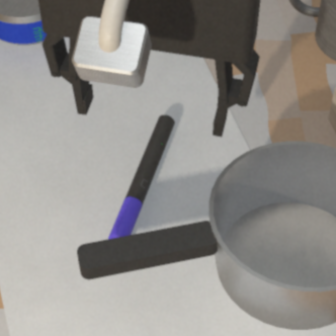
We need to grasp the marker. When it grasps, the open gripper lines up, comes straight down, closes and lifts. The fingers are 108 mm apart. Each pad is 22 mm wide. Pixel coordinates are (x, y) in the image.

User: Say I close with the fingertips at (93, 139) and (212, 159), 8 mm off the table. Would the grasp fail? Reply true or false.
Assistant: false
